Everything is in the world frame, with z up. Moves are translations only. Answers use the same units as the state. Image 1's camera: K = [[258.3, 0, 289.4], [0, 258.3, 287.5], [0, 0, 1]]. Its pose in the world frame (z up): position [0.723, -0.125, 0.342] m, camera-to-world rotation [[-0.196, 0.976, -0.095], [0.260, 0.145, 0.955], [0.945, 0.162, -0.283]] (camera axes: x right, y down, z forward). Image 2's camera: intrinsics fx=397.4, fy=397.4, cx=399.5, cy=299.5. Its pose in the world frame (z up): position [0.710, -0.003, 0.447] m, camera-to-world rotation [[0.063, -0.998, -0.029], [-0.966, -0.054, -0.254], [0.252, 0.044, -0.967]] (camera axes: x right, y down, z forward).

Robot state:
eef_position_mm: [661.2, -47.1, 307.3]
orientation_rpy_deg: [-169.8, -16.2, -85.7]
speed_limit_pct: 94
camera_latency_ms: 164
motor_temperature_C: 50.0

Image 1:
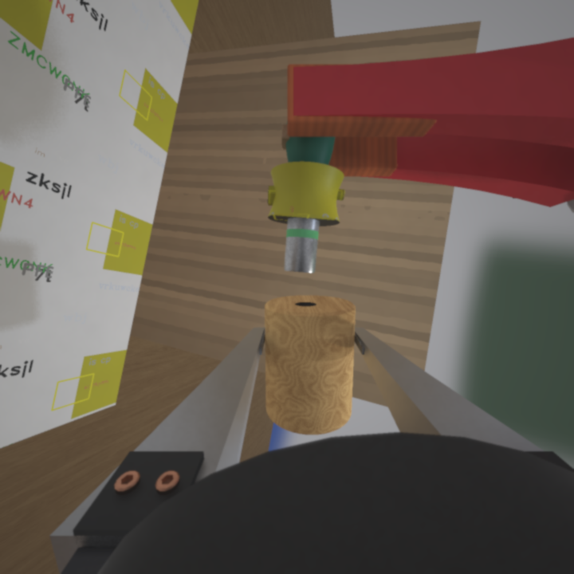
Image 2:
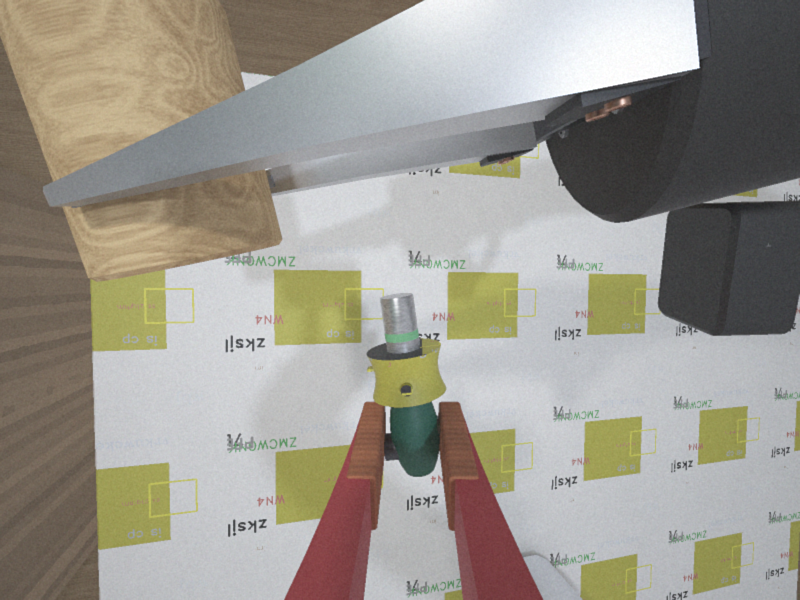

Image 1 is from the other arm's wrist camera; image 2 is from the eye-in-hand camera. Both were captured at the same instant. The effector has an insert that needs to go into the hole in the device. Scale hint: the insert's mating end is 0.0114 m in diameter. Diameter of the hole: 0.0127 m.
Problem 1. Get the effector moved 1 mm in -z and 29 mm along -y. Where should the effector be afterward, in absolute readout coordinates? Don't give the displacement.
[661.2, -76.1, 306.3]
